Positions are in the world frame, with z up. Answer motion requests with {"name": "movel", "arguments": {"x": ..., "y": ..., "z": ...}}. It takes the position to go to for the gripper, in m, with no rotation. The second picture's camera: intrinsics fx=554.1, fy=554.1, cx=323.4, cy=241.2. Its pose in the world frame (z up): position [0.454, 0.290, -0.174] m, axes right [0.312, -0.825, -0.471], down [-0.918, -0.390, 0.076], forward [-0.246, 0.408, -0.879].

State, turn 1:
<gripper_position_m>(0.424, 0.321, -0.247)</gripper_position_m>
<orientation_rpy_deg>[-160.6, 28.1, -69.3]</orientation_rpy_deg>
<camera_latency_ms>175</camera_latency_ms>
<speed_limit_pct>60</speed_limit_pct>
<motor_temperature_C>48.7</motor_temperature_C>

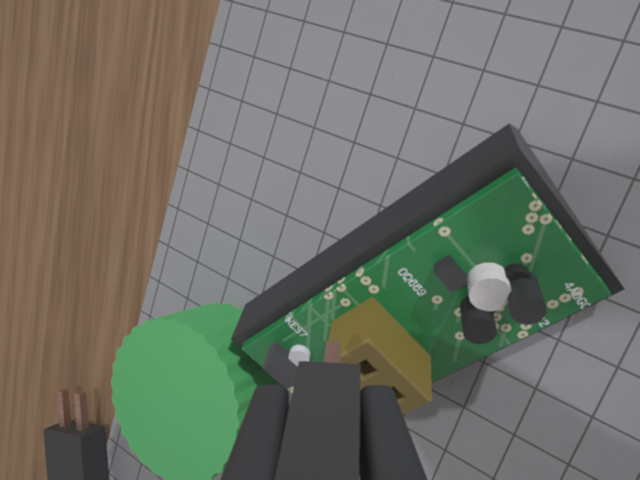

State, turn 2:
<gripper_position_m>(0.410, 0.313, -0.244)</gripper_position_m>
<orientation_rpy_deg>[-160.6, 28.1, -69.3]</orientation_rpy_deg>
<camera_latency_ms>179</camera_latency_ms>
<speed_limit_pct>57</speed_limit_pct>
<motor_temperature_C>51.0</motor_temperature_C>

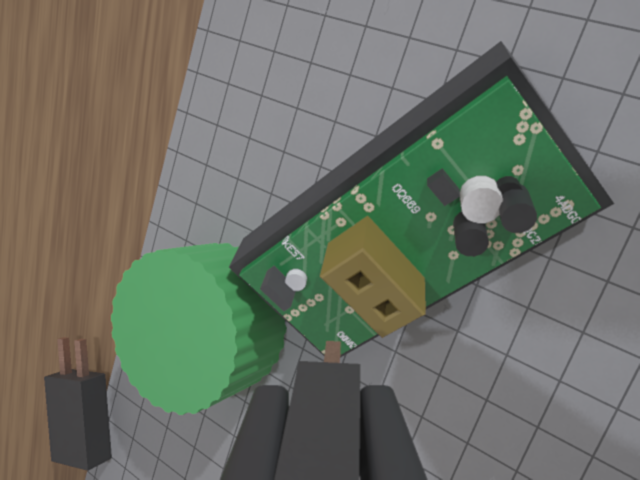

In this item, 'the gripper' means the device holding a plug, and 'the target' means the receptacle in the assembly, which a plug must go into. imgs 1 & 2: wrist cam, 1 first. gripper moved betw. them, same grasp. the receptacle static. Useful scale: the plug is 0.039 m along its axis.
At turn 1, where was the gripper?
(0.424, 0.321, -0.247)
